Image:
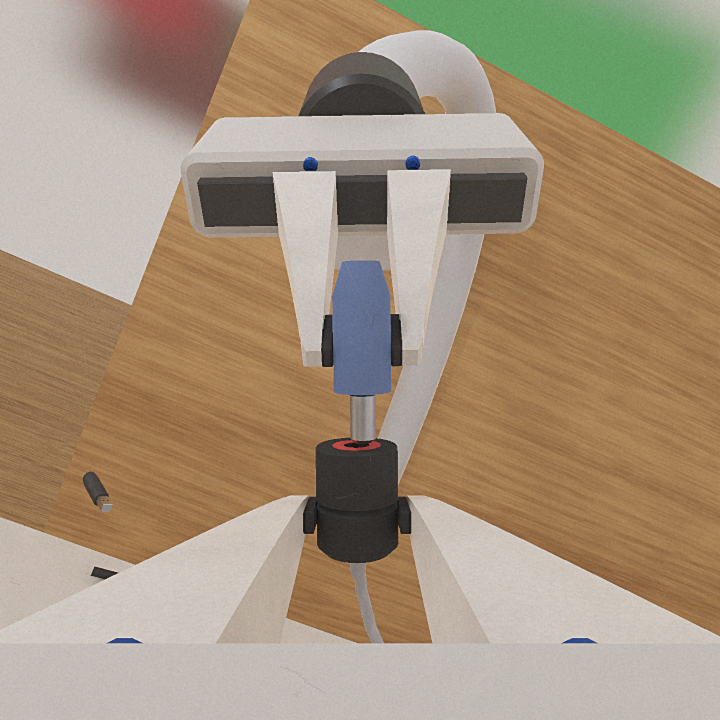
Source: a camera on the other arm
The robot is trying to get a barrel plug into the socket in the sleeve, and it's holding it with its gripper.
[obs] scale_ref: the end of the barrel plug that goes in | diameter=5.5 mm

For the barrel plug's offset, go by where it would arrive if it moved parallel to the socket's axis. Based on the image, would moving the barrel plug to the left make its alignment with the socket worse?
No

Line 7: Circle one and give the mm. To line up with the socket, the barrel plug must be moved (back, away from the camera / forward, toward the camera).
Back, away from the camera, 4.7 mm
